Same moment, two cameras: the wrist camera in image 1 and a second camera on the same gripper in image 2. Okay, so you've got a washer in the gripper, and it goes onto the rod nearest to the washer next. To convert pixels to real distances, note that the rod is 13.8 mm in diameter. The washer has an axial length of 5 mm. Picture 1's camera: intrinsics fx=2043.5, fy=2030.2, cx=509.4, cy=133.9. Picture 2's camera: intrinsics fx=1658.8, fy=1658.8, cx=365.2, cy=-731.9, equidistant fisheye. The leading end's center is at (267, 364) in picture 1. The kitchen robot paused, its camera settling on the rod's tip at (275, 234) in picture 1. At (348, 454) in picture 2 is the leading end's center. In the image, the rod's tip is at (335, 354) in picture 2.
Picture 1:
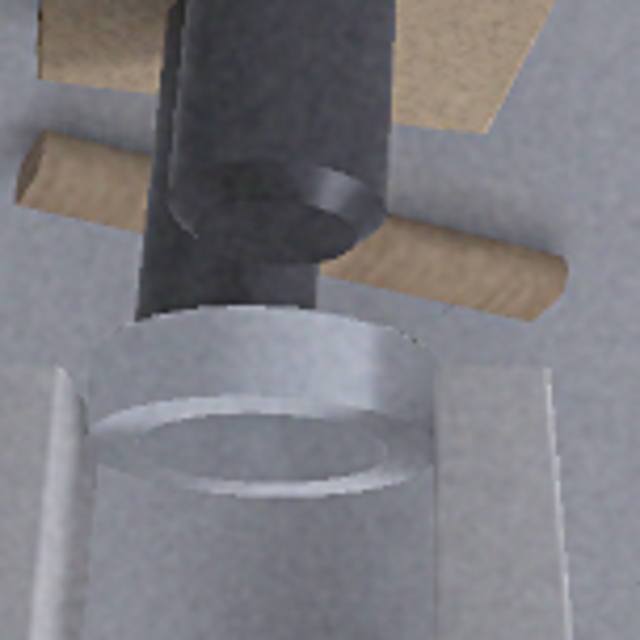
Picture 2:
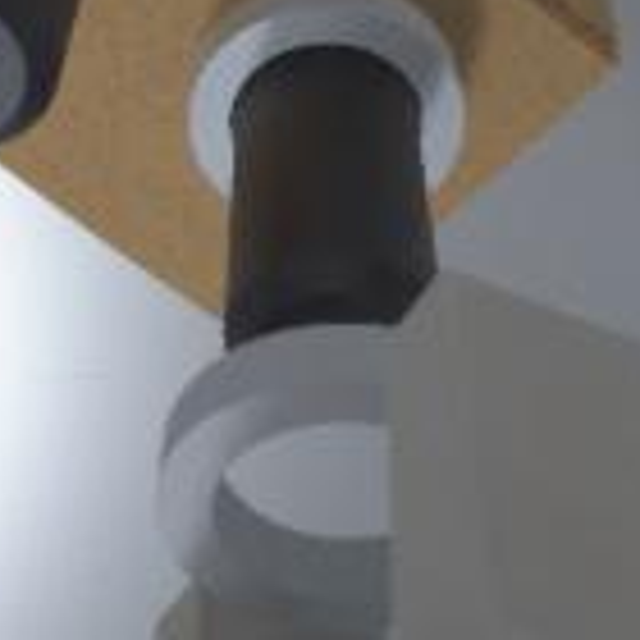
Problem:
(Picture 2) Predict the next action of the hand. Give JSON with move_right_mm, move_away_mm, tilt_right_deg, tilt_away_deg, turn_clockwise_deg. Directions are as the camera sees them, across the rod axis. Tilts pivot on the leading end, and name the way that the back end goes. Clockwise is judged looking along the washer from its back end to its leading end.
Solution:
{"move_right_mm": -0.5, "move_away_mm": -0.5, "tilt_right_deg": 2, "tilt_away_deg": 0, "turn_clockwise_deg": 0}
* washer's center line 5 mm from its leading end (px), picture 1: (263, 444)
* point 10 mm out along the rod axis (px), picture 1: (264, 384)
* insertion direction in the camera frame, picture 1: [0.01, -0.89, 0.45]
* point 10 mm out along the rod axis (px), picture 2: (339, 459)
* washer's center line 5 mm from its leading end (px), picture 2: (348, 511)
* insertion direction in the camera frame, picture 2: [-0.04, -0.04, 1.00]
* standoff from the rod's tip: 9 mm
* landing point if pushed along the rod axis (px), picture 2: (344, 360)
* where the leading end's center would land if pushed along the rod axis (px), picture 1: (277, 229)
